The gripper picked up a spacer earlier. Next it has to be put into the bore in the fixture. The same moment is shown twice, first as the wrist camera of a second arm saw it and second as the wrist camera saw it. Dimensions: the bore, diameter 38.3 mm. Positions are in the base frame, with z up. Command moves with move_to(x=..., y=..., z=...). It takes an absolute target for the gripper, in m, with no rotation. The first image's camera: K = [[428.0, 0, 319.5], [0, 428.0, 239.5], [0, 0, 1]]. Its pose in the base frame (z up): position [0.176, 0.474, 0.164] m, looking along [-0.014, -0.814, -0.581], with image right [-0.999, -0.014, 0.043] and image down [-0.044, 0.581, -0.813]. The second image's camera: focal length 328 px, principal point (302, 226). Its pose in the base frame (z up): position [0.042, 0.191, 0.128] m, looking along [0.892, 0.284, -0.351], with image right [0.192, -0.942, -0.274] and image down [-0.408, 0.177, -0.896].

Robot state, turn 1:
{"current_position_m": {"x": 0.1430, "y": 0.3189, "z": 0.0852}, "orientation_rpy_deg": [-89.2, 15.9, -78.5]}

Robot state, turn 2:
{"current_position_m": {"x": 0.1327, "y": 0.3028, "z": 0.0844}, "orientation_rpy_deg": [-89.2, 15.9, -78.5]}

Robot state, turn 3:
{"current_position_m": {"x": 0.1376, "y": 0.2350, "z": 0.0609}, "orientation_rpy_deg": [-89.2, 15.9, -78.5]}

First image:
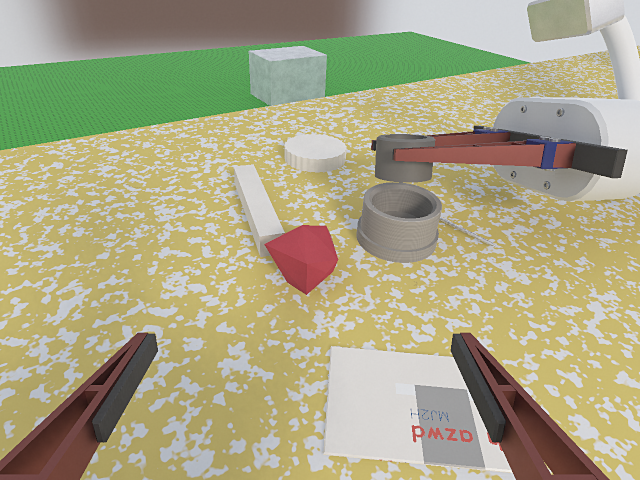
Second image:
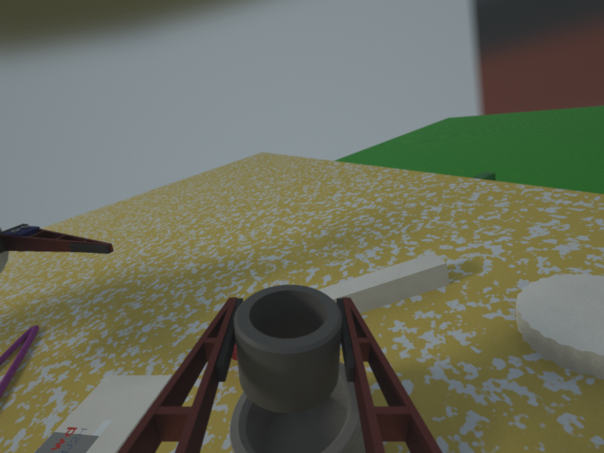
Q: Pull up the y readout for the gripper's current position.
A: 0.2350

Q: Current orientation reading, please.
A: [-89.2, 15.9, -78.5]
